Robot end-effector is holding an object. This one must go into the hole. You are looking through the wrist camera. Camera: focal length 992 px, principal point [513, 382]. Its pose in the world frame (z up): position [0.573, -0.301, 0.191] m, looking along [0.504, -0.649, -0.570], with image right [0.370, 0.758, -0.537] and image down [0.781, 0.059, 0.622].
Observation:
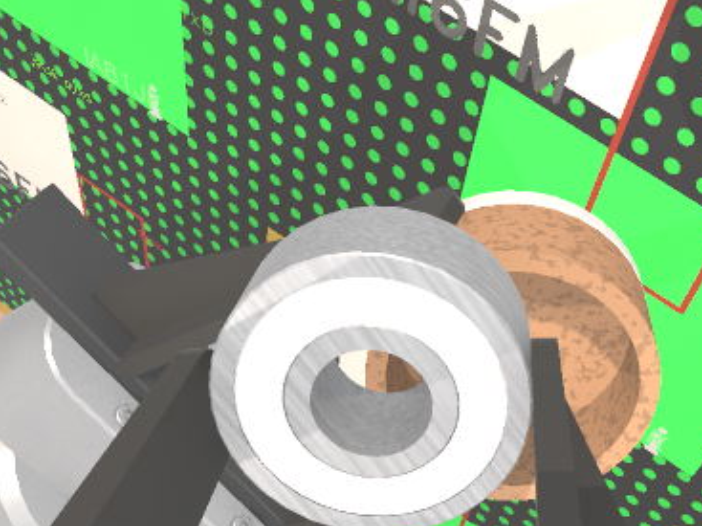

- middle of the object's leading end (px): [386, 344]
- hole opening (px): [512, 386]
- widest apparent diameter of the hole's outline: 254 px
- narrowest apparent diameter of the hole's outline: 213 px
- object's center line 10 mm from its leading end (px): [377, 380]
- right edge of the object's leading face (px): [529, 359]
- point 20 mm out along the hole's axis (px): [512, 466]
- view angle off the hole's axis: 33°
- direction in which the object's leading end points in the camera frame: [0.00, -0.47, 0.88]
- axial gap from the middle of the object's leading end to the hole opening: 13 mm
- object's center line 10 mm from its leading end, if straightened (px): [377, 385]
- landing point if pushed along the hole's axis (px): [396, 298]

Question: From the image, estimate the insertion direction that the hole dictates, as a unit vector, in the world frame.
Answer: [0.00, -0.58, -0.82]

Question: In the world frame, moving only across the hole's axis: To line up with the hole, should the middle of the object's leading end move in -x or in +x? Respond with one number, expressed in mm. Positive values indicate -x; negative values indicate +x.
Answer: -20

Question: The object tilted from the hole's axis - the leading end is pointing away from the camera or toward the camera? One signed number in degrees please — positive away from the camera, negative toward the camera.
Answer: +5

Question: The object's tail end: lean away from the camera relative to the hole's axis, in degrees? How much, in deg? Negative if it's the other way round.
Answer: -5

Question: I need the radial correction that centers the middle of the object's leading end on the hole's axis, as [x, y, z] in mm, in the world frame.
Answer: [20.3, 8.3, -5.8]

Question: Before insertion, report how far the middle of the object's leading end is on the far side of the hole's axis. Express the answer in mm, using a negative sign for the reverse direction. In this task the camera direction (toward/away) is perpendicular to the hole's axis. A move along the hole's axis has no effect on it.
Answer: -13

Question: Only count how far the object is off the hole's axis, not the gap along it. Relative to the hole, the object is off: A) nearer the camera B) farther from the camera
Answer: A
